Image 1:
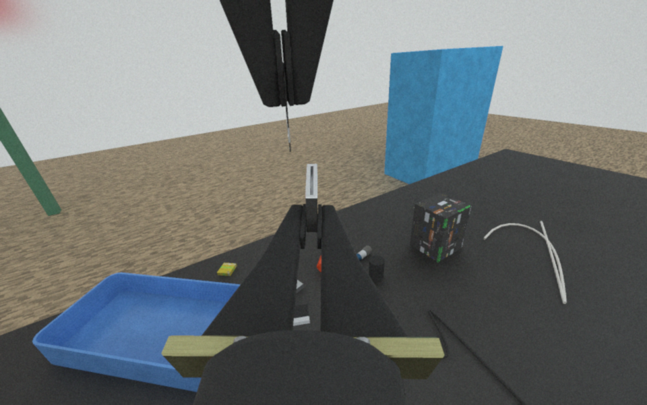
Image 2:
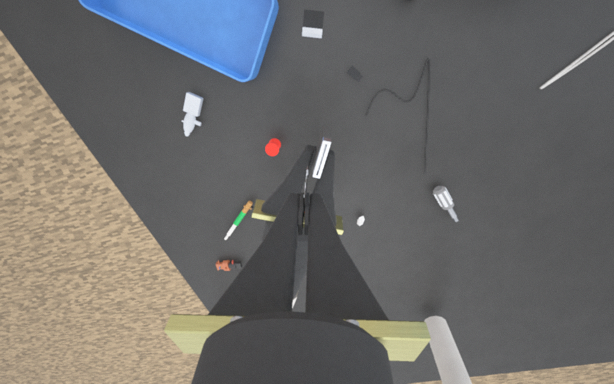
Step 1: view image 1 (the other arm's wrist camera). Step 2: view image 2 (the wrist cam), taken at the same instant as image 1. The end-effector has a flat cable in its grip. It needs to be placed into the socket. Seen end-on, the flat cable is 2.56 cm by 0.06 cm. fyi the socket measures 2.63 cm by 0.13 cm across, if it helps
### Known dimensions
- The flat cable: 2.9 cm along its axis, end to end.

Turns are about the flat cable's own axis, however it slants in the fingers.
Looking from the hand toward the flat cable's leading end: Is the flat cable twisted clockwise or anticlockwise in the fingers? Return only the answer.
clockwise
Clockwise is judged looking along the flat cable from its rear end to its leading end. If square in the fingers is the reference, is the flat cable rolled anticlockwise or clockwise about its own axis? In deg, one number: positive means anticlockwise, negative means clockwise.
-6
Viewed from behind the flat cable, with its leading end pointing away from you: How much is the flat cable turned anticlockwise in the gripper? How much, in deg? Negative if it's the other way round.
-6
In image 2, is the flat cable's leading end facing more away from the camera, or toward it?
away
